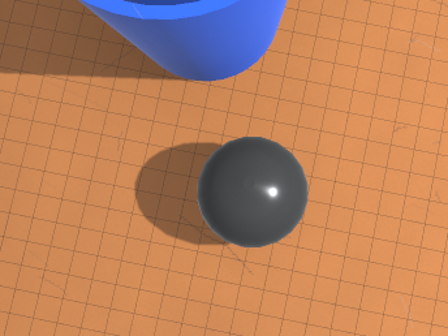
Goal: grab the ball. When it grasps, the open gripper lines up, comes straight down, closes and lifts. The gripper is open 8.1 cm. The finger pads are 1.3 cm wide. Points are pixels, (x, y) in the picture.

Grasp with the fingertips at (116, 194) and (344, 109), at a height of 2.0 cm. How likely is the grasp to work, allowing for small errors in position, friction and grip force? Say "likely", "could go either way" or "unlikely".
could go either way
